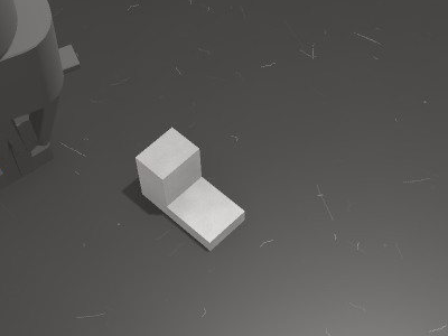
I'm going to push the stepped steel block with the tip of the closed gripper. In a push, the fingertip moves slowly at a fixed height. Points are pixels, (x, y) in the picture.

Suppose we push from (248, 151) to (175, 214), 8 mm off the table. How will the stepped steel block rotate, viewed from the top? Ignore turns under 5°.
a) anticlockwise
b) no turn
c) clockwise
c
